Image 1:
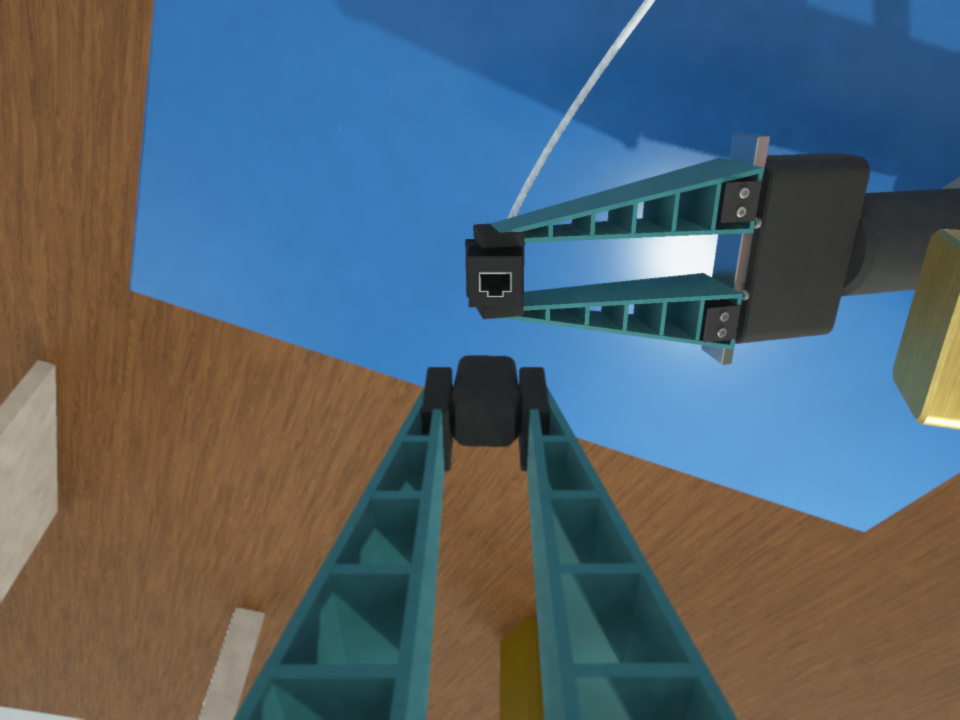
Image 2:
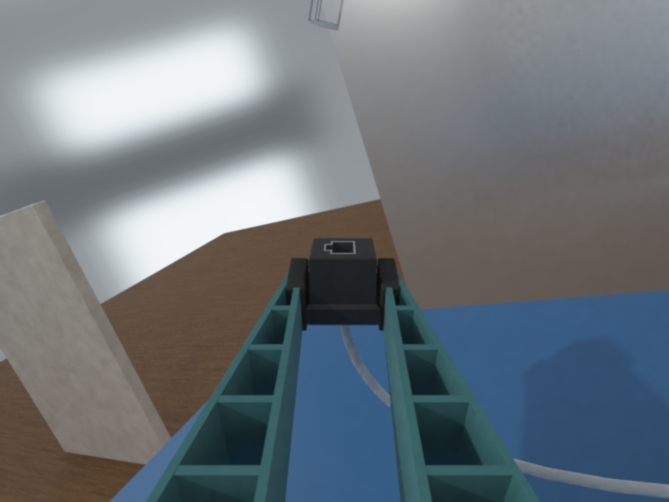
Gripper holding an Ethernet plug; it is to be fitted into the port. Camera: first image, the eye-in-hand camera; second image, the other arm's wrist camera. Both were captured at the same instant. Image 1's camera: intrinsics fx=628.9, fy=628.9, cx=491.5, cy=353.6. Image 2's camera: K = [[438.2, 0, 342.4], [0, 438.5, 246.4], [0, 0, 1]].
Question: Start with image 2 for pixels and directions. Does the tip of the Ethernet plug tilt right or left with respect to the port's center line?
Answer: Left
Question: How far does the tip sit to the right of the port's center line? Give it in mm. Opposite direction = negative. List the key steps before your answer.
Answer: Tip at (326, 25), port at (342, 247)
Gap along the axis ≈ 69.6 mm
Pushed straight in, it lands at (329, 244)
Its miss has a component of 13.6 px left
Scale that way ≈ 2.86 px/mm
Offset = 13.6 / 2.86 = 4.8 mm
Final answer: -4.8
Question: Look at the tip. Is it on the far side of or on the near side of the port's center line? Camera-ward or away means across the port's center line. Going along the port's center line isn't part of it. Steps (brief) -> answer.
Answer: Image 2: tip at (326, 25), port at (342, 247)
Image 1: tip at (487, 365), port at (495, 282)
Let g be the gap along the axis, d the offset away from image 2's camera, and s the offset to the right in image 2
s ≈ -4.8 mm
In image 2 it looks 67.0 mm out along the axis: 0.95 g + 0.32 d + 0.01 s = 67.0
In image 1 it looks -3.3 mm across the axis (right is positive): -1.0 d + 0.01 s = -3.3
Solving: g = 69.5 mm, d = 3.3 mm
Final answer: Far side
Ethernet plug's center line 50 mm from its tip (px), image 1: (485, 417)
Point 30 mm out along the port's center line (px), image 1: (496, 307)
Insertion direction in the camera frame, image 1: [0.00, -0.41, 0.91]
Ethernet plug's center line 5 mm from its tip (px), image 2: (330, 7)
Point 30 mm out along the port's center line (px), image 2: (342, 159)
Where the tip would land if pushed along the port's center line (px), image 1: (487, 293)
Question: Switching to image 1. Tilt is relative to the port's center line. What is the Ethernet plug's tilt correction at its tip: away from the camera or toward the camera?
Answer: The tip needs 11° toward the camera.
